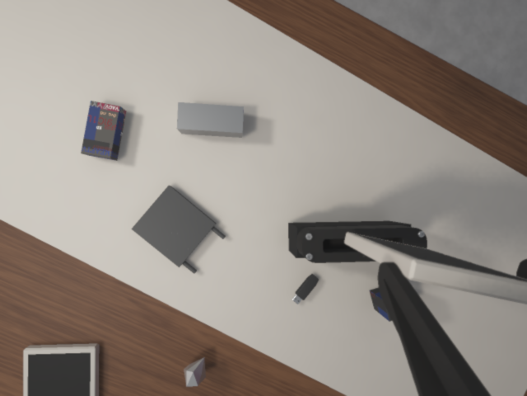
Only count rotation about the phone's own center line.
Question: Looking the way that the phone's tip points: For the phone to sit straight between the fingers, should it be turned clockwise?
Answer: no

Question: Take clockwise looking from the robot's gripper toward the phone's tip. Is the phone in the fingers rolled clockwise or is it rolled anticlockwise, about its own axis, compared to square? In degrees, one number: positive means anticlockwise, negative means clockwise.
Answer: -13

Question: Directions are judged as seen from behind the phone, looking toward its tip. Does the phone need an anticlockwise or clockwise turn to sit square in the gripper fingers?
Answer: anticlockwise
